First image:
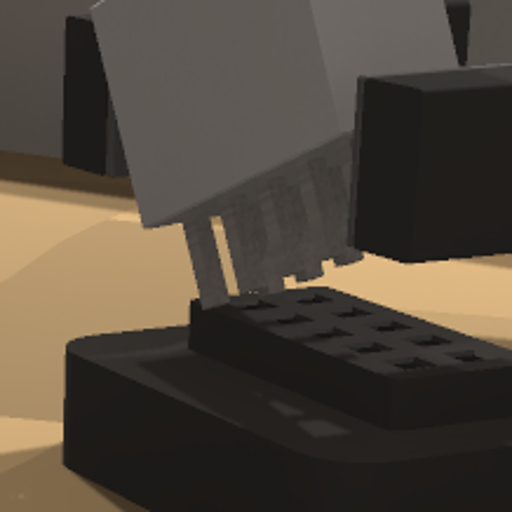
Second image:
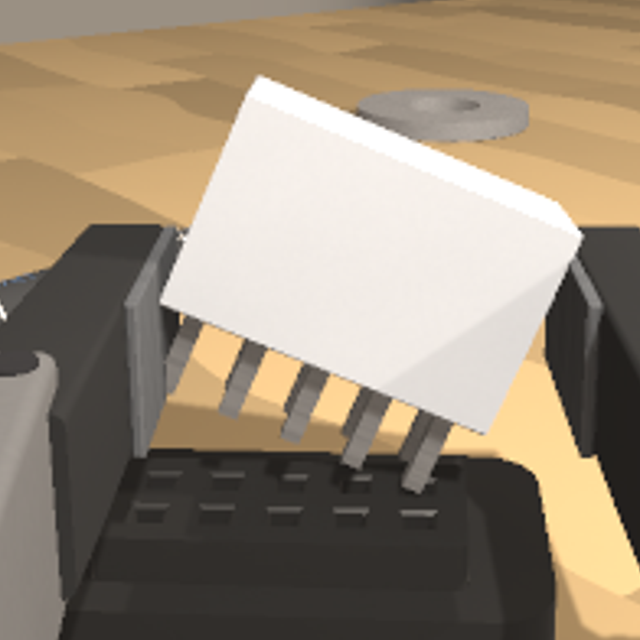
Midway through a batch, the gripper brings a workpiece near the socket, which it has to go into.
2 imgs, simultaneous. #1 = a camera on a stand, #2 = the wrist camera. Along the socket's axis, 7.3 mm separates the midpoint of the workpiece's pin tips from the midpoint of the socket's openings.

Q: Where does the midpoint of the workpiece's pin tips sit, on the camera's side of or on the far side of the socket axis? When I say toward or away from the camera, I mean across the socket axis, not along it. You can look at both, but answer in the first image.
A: camera's side
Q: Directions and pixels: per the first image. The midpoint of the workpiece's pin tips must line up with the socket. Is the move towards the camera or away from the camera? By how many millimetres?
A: 2.9 mm away
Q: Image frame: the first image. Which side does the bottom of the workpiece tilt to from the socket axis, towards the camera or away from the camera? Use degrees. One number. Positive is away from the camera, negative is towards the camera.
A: -16.9
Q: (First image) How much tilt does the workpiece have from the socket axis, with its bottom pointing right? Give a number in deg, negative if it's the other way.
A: 16.9
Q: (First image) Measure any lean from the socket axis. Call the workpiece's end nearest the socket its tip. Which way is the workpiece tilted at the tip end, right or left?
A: Right
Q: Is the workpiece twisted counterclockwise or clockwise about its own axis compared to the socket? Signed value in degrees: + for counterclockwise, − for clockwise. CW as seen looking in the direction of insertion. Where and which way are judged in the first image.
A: 2.9
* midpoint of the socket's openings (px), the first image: [357, 329]
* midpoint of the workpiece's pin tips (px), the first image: [321, 269]
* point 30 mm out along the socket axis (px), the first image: [375, 58]
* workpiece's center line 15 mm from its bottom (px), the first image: [290, 137]
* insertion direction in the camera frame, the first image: [0.00, 0.92, 0.39]
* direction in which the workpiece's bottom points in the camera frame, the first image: [0.24, 0.97, 0.06]
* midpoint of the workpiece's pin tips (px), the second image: [290, 424]
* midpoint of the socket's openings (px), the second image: [285, 499]
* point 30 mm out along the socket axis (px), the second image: [281, 264]
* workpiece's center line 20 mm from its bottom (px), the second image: [355, 281]
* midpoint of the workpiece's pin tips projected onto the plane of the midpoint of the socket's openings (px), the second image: [291, 477]
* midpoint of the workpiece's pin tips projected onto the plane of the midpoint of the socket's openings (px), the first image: [317, 333]
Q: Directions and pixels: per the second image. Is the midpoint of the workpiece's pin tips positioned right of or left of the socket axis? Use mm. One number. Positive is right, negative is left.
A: 0.8
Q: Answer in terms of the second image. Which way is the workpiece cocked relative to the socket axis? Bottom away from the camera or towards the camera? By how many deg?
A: 2.3 degrees towards
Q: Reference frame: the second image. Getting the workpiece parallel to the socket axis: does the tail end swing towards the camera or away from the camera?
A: towards
